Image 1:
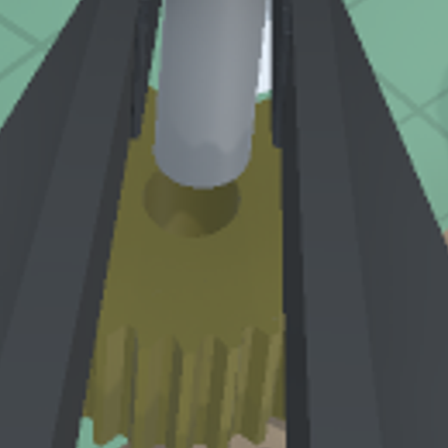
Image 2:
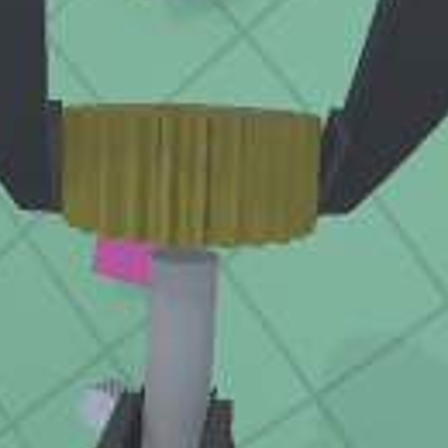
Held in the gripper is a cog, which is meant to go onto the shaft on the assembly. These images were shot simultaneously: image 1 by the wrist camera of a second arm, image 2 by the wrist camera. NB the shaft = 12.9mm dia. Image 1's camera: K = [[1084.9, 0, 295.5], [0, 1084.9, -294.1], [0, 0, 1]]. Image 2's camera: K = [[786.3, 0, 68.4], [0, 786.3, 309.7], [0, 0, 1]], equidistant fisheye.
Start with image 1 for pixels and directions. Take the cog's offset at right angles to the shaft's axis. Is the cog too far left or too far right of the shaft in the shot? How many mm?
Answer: Left, 1 mm
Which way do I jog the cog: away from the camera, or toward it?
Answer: away
